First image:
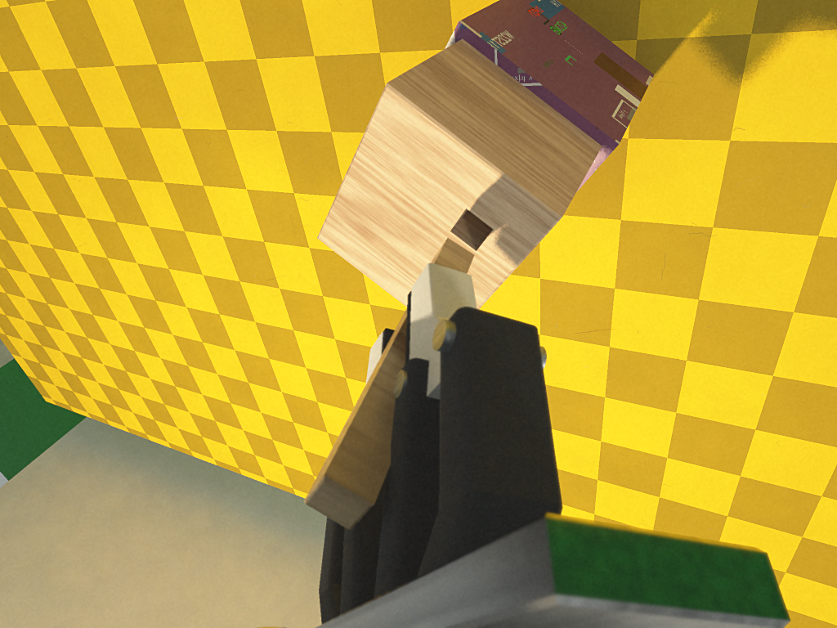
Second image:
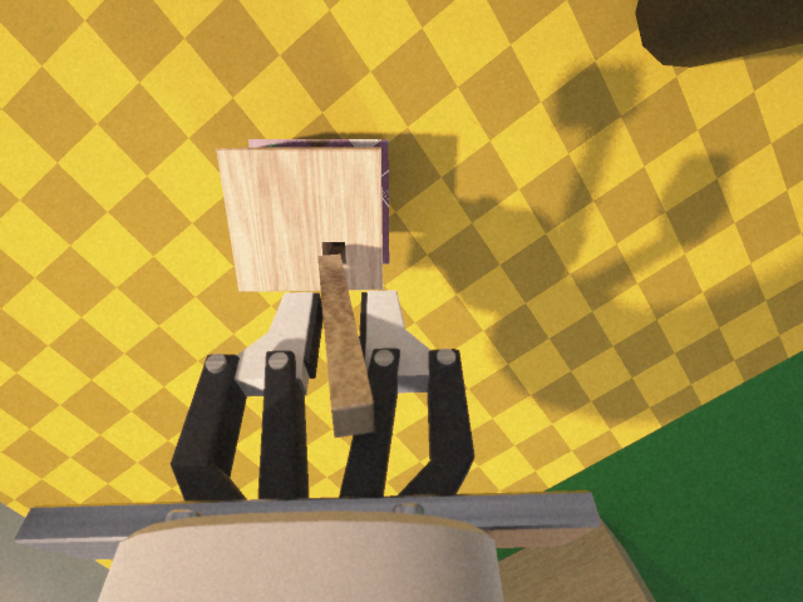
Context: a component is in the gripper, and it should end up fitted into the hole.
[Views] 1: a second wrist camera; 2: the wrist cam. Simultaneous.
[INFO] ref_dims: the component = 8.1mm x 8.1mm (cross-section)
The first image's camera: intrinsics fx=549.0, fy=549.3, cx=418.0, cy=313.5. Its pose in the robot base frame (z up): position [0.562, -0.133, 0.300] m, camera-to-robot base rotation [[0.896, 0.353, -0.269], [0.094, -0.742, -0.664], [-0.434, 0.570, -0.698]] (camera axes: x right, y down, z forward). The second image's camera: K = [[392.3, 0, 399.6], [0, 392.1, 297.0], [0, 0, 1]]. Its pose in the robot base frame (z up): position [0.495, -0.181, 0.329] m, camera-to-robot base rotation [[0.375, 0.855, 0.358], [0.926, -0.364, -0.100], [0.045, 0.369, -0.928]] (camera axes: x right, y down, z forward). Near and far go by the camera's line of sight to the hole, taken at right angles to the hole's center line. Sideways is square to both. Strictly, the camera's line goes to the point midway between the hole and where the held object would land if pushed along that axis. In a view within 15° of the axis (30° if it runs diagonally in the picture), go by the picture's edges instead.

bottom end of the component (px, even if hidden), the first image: x=453, y=256
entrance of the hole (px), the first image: x=471, y=230
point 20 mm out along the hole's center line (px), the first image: x=442, y=267
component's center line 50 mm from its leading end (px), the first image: x=396, y=378
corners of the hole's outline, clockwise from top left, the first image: x=466, y=208, x=493, y=229, x=476, y=251, x=450, y=231
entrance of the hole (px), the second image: x=334, y=253
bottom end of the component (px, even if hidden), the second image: x=329, y=264
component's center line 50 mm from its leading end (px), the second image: x=341, y=340
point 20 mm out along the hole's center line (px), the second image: x=327, y=268
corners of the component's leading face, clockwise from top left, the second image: x=319, y=256, x=338, y=255, x=340, y=272, x=321, y=274
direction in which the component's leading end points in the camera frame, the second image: [-0.21, -0.46, 0.86]
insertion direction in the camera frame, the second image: [-0.05, -0.37, 0.93]
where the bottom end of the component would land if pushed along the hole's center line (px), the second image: x=334, y=254
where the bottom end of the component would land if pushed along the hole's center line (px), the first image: x=473, y=231
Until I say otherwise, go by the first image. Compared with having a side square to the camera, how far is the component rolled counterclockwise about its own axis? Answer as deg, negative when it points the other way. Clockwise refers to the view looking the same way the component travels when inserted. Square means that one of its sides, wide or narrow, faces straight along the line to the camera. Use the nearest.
-9
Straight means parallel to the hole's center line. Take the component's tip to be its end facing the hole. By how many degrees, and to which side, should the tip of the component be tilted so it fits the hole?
6° to the right
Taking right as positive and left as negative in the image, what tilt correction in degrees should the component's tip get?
6°
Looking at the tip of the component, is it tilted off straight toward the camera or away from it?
Away
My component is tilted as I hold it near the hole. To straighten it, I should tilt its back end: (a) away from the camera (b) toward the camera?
a
